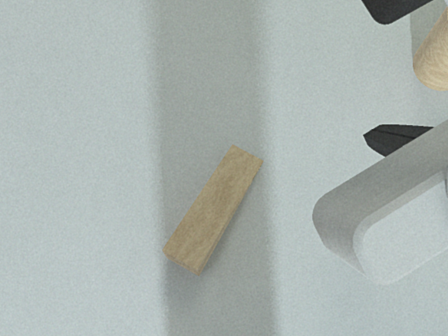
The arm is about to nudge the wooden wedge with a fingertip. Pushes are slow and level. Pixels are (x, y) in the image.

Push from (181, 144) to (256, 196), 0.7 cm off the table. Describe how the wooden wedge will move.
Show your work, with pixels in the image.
In the image, it goes mostly right.
The center of mass is at (206, 222).
The push's line passes above the center of mass.
Pushing right, above the center of mass, turns it clockwise.
Answer: It slides, and turns clockwise by about 40° (seen from above).
